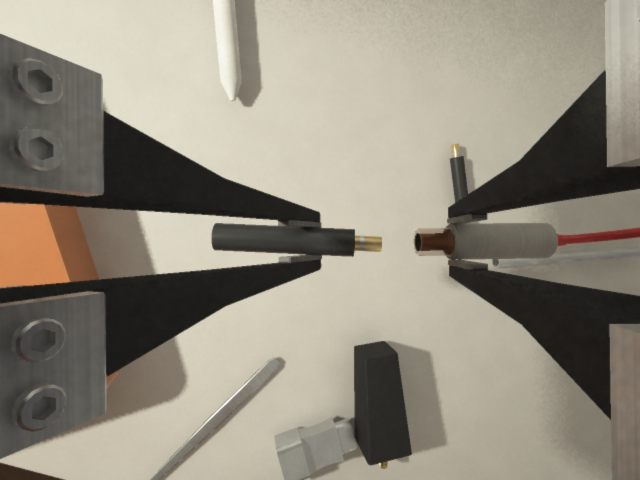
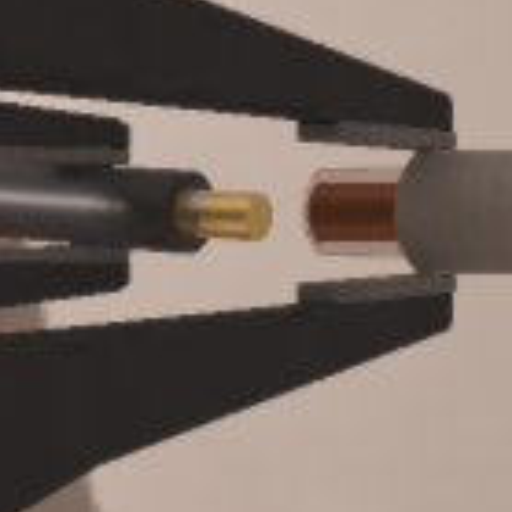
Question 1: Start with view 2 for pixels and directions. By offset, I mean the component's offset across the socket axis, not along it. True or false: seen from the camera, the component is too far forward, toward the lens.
False

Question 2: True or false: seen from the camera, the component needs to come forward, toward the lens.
True

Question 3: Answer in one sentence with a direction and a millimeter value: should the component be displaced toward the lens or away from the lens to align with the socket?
It should be displaced 6 mm toward the lens.

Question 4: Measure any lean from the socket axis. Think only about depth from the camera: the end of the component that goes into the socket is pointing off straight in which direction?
Toward the camera

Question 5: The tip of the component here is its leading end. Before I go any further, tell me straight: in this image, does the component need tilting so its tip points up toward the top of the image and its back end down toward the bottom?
Yes

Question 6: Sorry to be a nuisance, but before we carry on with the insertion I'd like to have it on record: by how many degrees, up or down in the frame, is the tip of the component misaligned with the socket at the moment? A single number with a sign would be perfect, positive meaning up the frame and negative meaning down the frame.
-3°
